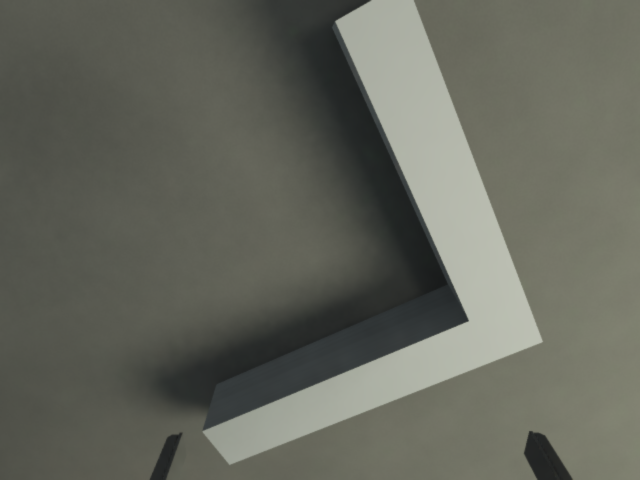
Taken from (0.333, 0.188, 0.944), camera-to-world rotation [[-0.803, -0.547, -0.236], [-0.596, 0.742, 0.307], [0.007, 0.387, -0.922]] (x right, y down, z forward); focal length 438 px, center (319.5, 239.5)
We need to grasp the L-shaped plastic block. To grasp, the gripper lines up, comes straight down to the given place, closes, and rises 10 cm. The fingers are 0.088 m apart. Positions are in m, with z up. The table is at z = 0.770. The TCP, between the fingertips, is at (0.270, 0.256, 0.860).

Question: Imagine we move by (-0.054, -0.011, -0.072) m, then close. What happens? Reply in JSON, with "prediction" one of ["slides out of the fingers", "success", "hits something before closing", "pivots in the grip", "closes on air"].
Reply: {"prediction": "hits something before closing"}

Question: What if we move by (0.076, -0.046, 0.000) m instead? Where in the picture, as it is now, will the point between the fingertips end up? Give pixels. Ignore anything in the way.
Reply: (186, 111)

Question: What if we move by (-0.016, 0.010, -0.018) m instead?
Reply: (372, 436)

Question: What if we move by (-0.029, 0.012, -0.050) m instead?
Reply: (385, 388)

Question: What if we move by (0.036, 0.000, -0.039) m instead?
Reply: (257, 294)
